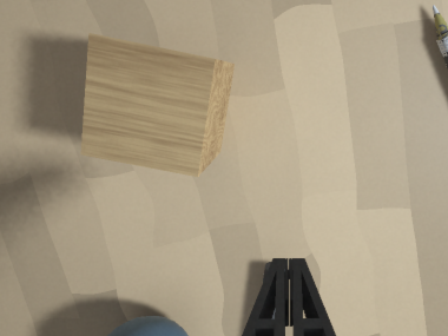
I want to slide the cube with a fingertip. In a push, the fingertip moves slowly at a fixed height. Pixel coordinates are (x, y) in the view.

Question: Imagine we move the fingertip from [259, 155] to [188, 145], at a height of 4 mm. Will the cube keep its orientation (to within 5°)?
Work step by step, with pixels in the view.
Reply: In the view, it goes mostly left.
The center of mass is at [167, 103]. Projected to the push's height, it's at [181, 100].
The push's line passes below the center of mass.
Pushing left, below the center of mass, turns it clockwise.
Answer: No
